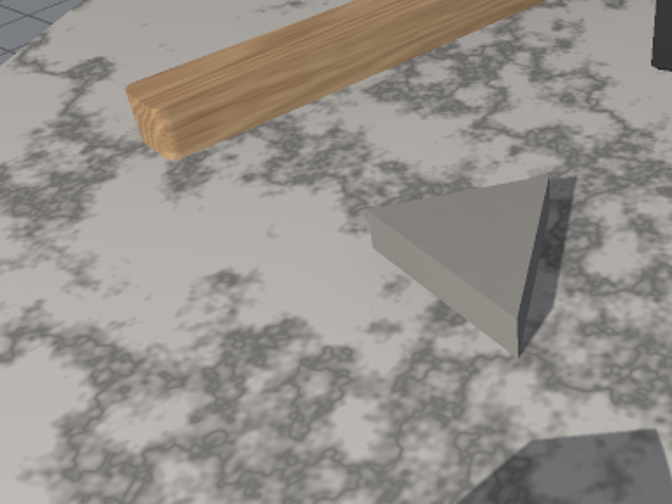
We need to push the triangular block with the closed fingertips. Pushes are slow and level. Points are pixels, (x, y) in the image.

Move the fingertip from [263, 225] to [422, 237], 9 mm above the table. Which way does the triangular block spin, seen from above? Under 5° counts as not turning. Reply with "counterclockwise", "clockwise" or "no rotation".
clockwise
